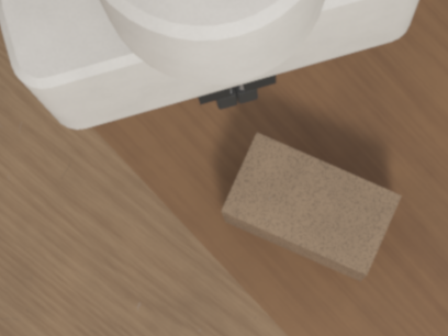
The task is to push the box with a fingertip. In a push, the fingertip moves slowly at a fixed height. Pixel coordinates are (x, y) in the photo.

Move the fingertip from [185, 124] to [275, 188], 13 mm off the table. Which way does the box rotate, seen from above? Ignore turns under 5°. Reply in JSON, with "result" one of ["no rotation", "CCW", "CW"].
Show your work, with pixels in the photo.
In the photo, it goes mostly right.
The center of mass is at [310, 209].
The push's line passes through the center of mass.
Pushing right, through the center of mass, slides it with almost no turn.
Answer: {"result": "no rotation"}
